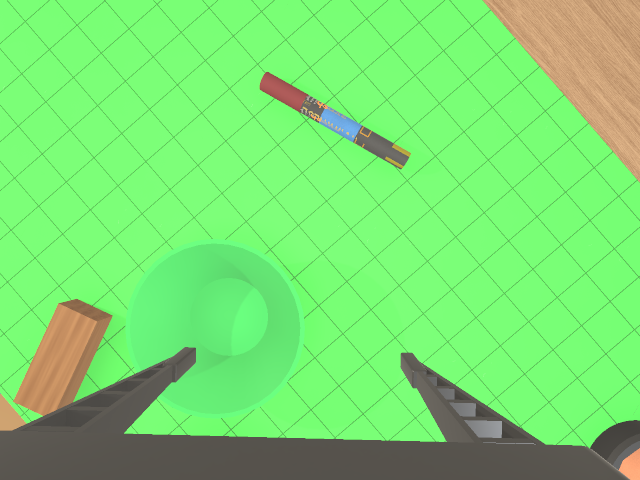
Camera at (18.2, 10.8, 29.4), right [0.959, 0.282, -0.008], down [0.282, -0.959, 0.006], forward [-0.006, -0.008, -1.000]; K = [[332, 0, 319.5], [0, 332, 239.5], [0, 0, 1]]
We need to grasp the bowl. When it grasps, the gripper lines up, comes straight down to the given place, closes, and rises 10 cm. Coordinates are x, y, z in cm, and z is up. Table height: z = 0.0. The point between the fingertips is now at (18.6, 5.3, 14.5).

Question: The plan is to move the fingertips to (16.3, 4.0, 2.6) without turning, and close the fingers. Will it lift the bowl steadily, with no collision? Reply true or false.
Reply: false

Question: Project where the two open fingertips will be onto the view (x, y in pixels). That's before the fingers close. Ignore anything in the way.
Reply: (220, 311) and (333, 313)

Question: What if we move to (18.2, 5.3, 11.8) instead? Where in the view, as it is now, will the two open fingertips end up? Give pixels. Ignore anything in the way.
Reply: (207, 335) and (380, 339)

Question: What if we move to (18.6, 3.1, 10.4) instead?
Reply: (212, 367) and (372, 371)

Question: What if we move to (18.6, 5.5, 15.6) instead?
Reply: (187, 360) and (407, 365)
